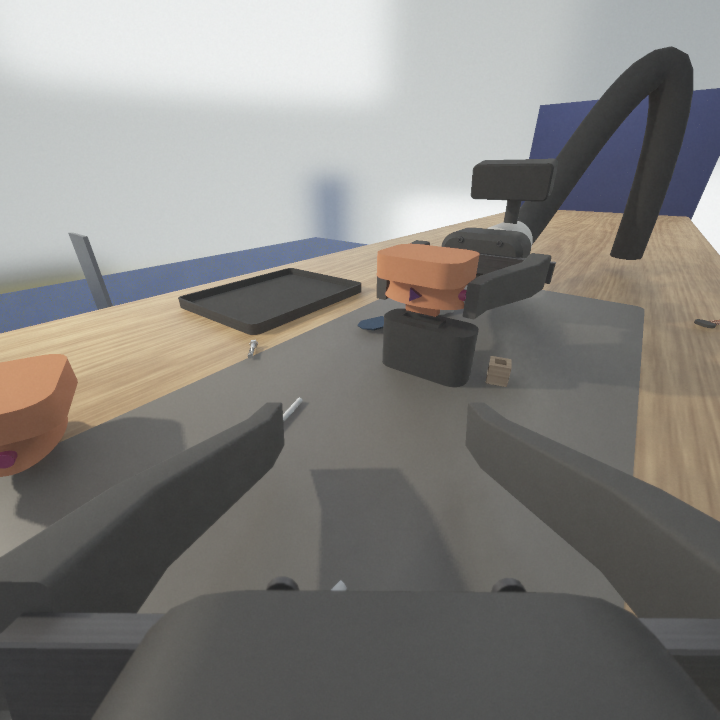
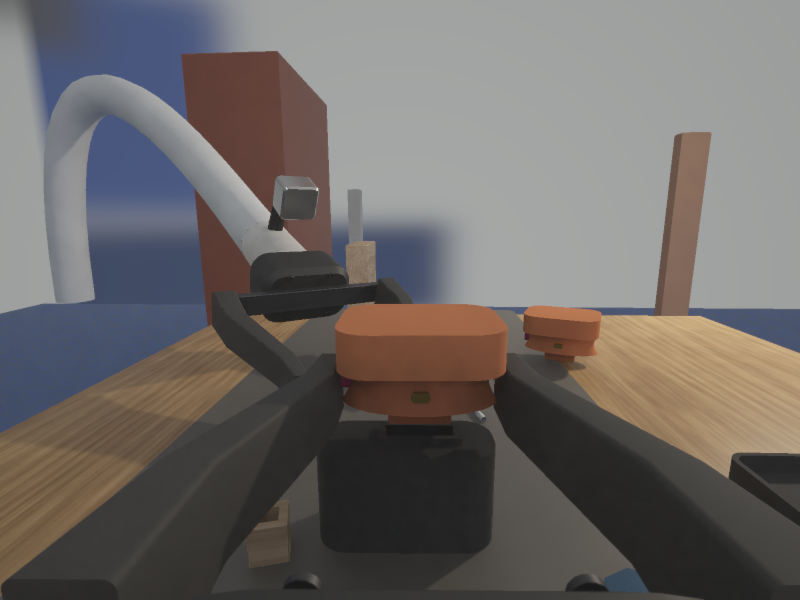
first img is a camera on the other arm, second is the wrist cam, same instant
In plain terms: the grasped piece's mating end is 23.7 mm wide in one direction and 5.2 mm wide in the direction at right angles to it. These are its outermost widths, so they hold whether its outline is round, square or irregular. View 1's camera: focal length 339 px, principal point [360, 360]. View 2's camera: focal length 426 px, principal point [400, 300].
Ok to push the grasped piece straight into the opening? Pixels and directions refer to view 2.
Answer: Yes. It's lined up and straight, so push it straight in.
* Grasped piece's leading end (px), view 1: [422, 312]
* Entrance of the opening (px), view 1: [421, 317]
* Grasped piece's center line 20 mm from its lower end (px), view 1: [424, 284]
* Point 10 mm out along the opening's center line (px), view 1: [422, 303]
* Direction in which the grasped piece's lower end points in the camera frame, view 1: [0.00, 0.88, 0.48]
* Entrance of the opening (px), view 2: [419, 430]
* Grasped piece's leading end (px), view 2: [419, 420]
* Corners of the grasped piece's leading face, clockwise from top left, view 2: [390, 417], [448, 417], [449, 424], [389, 423]
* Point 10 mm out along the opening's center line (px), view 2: [419, 405]
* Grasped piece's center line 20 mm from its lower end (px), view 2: [419, 371]
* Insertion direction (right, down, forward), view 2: [0.01, 0.98, 0.20]
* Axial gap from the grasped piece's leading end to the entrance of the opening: 3.8 mm
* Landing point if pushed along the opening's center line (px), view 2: [419, 430]
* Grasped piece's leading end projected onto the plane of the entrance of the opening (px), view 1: [421, 317]
